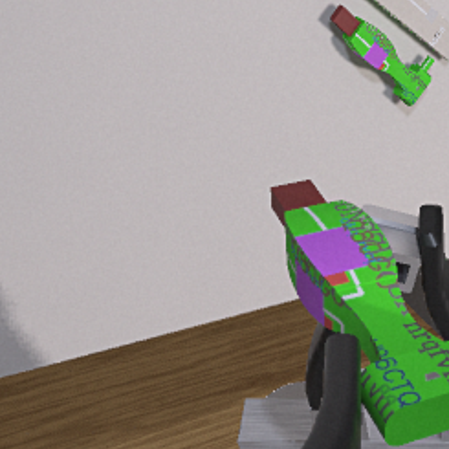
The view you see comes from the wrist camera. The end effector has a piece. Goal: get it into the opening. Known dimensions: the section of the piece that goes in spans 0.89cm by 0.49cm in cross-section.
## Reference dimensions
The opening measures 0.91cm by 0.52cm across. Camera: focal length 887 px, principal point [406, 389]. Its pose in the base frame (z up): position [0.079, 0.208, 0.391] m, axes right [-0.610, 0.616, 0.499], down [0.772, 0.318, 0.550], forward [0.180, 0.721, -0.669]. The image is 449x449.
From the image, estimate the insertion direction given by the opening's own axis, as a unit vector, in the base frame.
[-0.24, 0.39, -0.89]

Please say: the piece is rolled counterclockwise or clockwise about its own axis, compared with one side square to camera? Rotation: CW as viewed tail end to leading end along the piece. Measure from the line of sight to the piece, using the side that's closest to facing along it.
Clockwise

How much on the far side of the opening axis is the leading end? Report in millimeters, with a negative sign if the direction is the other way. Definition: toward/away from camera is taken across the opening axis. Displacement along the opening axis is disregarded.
-23

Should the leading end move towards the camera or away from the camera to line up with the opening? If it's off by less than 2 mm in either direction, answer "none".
Away

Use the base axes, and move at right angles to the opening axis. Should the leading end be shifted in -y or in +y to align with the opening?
+y

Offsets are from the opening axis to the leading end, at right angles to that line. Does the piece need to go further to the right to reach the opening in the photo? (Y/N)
Y

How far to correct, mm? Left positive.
-22 mm

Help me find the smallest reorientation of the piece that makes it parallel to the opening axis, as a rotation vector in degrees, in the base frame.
[25, 7, -3]

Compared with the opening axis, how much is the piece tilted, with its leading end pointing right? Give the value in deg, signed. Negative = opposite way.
-23.5

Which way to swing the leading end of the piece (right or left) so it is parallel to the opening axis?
Right

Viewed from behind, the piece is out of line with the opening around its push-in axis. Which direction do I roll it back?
Clockwise

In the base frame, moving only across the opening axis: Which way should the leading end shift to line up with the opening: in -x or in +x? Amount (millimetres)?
+x, 5 mm

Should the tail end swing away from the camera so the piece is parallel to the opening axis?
No

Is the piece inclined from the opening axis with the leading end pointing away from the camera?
No

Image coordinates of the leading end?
[290, 192]

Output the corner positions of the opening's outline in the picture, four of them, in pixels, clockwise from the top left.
[373, 256], [410, 265], [404, 284], [368, 275]

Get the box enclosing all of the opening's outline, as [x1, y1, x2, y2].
[368, 256, 410, 284]

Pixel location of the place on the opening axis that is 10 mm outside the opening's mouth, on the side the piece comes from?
[391, 289]

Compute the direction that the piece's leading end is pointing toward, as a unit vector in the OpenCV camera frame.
[-0.44, -0.65, 0.62]

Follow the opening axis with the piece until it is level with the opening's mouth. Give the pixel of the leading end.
[293, 173]
